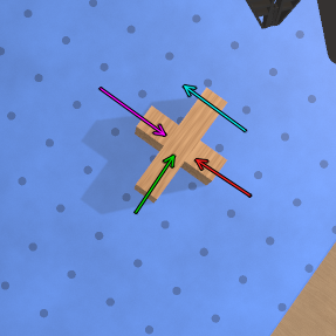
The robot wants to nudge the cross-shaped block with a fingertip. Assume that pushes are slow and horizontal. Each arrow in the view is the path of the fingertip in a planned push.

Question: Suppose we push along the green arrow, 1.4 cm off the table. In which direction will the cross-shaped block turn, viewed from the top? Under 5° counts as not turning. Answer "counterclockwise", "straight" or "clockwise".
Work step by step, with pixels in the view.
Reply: The push goes from [135, 212] to [173, 156].
In the view, it goes mostly up.
The center of mass is at [179, 146].
The push's line passes through the center of mass.
Pushing up, through the center of mass, slides it with almost no turn.
Answer: straight
